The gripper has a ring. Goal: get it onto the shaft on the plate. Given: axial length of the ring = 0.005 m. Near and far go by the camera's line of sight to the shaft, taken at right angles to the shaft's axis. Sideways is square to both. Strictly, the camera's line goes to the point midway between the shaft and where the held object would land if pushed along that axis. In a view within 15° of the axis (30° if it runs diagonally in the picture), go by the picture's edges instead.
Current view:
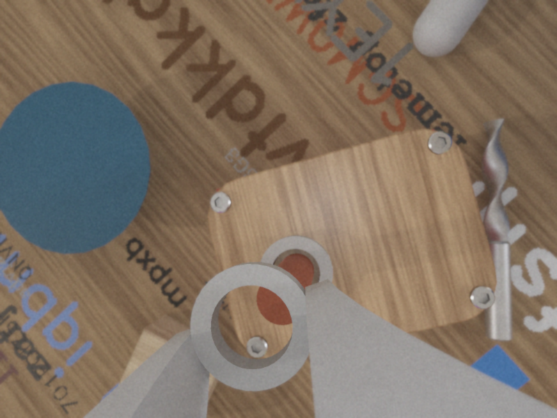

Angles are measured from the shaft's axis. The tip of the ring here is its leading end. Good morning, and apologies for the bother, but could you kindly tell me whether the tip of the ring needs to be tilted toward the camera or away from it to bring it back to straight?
Toward
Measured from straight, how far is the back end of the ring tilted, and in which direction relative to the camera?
4°, toward the camera
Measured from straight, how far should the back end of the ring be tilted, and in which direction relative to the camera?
4°, away from the camera
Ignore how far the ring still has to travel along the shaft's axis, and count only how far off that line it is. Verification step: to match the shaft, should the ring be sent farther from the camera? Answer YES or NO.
NO
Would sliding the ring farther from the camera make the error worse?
Yes
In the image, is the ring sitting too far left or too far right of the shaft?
Left
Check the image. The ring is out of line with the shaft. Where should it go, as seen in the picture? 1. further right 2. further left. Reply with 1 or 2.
1
